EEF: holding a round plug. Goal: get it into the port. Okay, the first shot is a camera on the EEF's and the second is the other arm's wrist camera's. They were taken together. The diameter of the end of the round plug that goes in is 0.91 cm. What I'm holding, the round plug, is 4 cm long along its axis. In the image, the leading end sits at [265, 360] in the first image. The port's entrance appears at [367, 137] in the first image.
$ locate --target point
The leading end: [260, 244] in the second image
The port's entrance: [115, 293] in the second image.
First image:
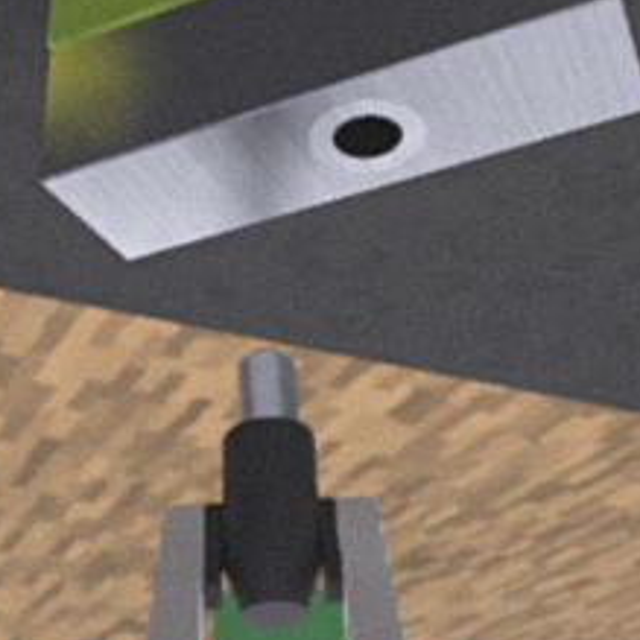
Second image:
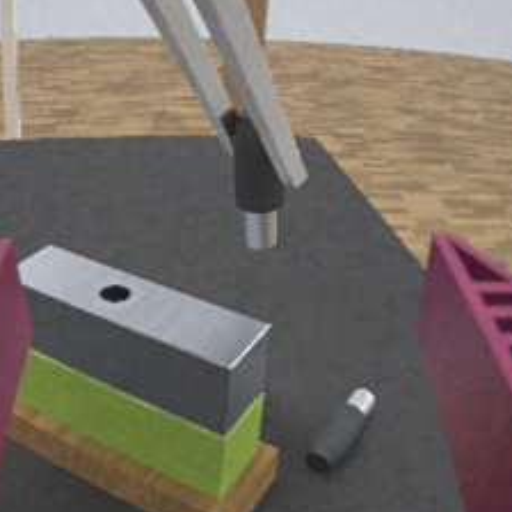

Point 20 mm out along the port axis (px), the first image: [380, 268]
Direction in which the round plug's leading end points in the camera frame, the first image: [-0.07, -0.77, 0.63]
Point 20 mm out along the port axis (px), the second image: [114, 229]
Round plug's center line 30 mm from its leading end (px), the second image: [258, 148]
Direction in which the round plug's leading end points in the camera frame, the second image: [0.04, 0.82, 0.58]
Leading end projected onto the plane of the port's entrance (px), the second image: [256, 279]
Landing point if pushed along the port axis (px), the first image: [263, 295]
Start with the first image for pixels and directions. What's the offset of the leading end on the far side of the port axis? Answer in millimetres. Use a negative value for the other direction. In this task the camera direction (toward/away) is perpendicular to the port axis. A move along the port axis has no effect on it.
38.7
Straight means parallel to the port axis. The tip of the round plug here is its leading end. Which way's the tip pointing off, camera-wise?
Away from the camera.
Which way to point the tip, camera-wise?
Toward the camera.
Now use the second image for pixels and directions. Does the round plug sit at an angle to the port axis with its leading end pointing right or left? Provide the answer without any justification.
Right
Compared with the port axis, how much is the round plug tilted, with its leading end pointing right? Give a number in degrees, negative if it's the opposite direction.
6.1
